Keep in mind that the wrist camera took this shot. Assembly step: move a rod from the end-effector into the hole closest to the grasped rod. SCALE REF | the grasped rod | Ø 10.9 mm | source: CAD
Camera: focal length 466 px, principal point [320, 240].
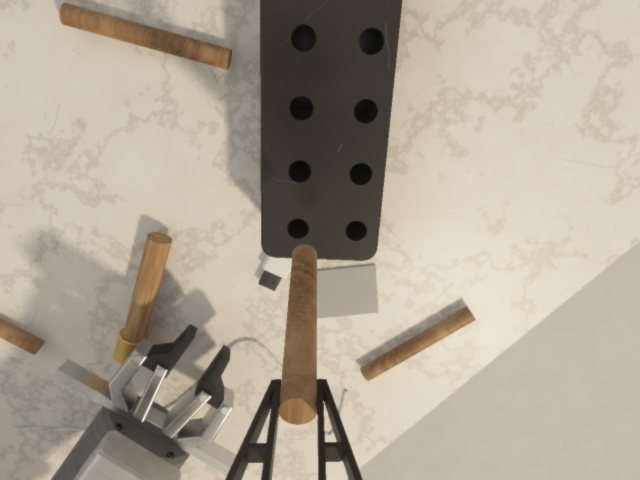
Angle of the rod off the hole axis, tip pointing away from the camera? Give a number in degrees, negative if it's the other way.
-6.6
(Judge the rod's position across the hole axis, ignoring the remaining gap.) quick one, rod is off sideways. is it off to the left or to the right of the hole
to the right
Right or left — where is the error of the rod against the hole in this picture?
Right
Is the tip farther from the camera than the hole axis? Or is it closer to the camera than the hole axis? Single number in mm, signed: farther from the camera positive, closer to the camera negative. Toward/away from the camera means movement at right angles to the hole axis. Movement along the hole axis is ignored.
-3.5
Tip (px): [304, 254]
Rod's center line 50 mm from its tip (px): [301, 329]
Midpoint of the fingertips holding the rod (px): [299, 385]
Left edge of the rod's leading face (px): [292, 254]
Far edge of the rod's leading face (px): [303, 265]
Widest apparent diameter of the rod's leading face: 24 px
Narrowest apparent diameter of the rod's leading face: 21 px
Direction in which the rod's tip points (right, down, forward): [-0.01, -0.49, 0.87]
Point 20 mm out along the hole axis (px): [296, 243]
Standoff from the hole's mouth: 40.1 mm
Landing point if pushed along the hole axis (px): [306, 223]
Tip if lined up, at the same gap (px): [295, 261]
